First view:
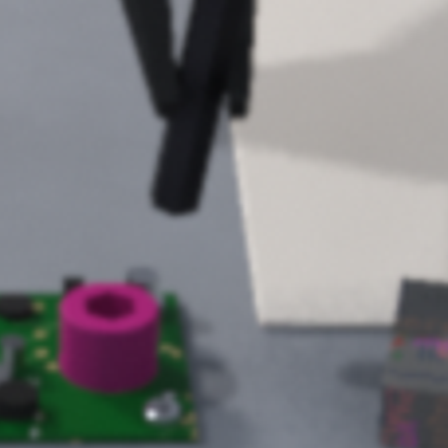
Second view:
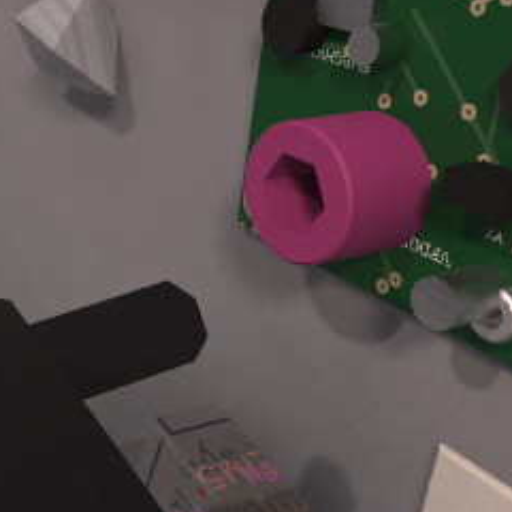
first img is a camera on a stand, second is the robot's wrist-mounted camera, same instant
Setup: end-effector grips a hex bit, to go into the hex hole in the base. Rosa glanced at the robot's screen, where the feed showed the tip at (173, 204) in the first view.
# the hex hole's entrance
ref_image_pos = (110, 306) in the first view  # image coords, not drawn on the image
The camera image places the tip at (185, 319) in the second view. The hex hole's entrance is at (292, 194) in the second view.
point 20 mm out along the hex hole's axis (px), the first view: (113, 201)
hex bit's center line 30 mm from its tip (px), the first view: (207, 50)
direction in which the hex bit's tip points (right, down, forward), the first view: [-0.15, 0.87, 0.46]
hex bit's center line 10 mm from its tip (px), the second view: (103, 346)
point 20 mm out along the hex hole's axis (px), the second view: (145, 218)
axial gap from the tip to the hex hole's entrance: 16.9 mm
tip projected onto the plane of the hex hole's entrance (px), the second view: (307, 292)
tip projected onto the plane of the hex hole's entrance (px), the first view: (169, 292)
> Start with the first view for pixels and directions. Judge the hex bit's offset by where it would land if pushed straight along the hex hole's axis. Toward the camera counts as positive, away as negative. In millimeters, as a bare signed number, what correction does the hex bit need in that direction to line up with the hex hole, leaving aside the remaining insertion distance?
5.3
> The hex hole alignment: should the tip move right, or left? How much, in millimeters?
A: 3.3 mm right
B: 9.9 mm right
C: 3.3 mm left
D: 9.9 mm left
D
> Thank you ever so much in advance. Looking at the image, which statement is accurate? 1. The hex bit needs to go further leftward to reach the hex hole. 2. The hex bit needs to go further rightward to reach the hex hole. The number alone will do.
1
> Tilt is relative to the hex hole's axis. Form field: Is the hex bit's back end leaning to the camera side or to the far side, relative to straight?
The back end leans 2° to the camera side.
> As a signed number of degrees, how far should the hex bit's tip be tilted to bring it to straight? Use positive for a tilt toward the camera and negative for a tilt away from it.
+2°
